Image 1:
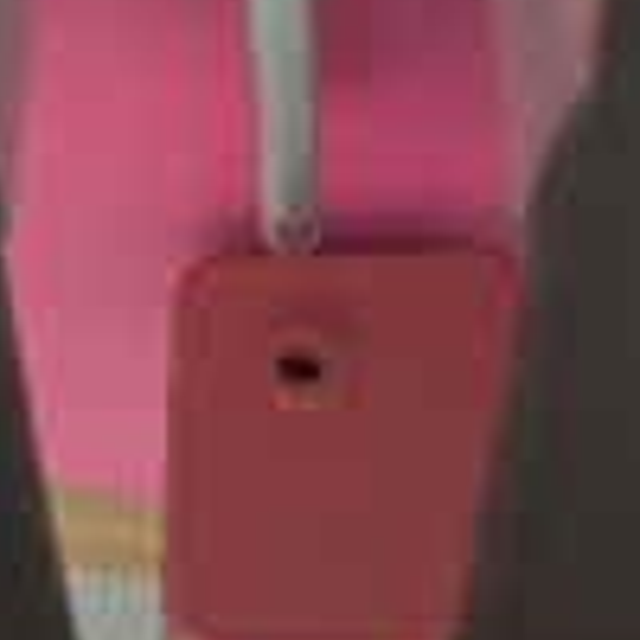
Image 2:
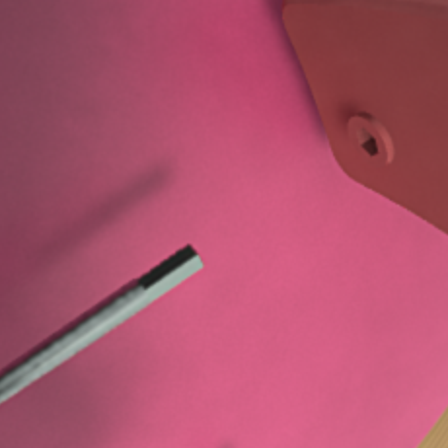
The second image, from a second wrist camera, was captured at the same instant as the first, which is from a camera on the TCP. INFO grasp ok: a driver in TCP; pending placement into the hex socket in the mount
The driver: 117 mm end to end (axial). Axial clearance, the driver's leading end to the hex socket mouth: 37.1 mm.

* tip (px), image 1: x=292, y=237
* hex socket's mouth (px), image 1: x=301, y=365
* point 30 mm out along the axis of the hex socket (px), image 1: x=307, y=279
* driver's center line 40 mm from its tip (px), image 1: x=283, y=35
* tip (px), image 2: x=196, y=254
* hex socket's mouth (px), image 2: x=367, y=142
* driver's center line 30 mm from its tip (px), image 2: x=35, y=363
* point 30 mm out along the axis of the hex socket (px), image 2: x=235, y=228
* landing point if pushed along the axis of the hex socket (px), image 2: x=361, y=146
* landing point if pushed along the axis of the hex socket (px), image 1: x=287, y=350
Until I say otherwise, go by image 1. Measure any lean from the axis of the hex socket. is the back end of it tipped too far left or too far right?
left
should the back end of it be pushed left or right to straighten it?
right
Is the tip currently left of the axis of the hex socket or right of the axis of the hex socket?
left
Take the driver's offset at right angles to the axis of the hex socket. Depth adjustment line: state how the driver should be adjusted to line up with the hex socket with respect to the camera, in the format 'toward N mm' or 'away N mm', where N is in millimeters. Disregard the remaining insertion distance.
toward 2 mm
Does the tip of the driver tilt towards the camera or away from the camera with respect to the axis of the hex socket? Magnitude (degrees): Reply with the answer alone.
0°
